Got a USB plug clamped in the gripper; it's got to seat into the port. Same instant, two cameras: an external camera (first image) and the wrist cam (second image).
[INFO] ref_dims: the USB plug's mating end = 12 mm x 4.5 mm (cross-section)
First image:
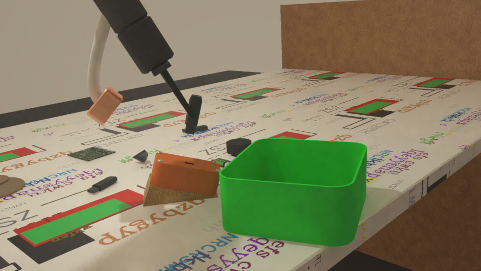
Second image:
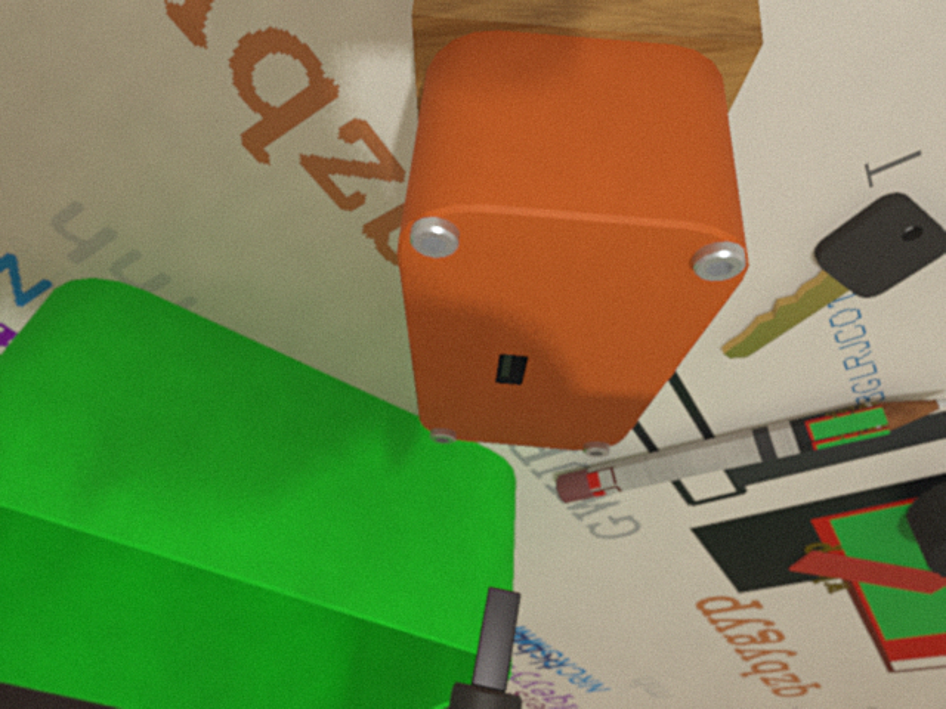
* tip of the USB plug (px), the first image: [189, 133]
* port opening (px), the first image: [189, 163]
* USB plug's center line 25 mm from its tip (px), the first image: [192, 115]
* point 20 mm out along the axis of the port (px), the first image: [192, 148]
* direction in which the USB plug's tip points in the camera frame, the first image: [-0.22, 0.92, 0.32]
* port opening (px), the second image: [511, 370]
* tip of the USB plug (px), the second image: [502, 595]
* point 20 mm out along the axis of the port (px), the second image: [504, 477]
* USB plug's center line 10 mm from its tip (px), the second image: [490, 673]
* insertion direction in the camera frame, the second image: [0.08, -0.89, 0.45]
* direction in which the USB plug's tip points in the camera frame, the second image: [0.20, -0.86, 0.48]
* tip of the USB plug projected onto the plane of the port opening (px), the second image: [516, 348]
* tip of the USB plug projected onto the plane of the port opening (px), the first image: [182, 162]

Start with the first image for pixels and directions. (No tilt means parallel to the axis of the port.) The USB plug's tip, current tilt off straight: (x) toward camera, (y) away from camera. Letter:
y

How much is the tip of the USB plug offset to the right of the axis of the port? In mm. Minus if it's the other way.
-8.7

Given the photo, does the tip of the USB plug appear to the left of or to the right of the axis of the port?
left

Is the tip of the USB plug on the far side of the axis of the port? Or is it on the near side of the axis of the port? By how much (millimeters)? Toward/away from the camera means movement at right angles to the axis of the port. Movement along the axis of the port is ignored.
0.9 mm to the near side

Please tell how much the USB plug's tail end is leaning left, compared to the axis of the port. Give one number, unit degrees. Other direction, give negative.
+1

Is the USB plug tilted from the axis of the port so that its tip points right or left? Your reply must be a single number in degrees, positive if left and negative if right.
-1

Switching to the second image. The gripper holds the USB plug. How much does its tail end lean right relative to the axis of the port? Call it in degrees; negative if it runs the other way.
-7

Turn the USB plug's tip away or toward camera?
toward
